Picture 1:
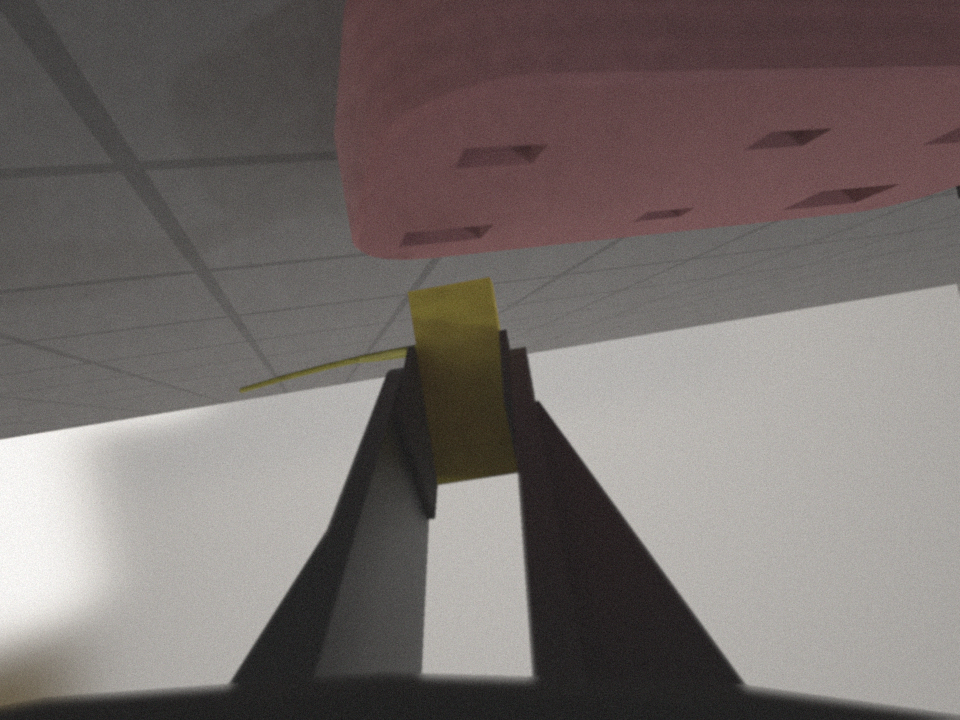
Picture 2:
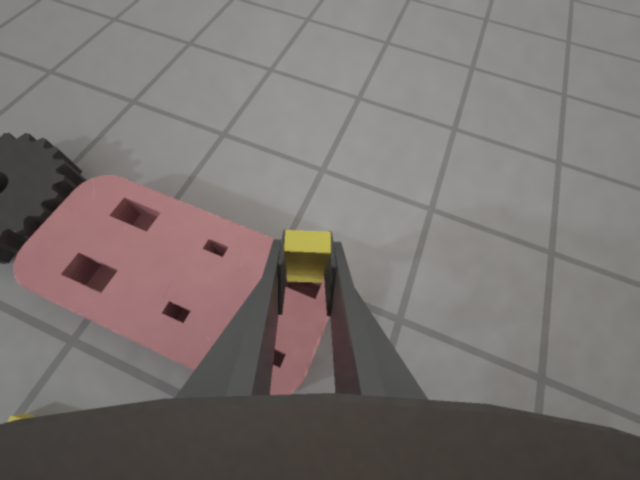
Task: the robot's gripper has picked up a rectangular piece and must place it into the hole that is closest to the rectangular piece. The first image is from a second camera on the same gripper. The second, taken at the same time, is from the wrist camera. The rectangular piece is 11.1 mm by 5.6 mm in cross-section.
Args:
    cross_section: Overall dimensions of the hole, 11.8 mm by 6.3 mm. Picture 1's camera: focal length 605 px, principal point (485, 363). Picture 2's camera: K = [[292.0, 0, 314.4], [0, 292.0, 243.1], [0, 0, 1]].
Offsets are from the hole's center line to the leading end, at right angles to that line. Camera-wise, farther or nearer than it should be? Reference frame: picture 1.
Farther
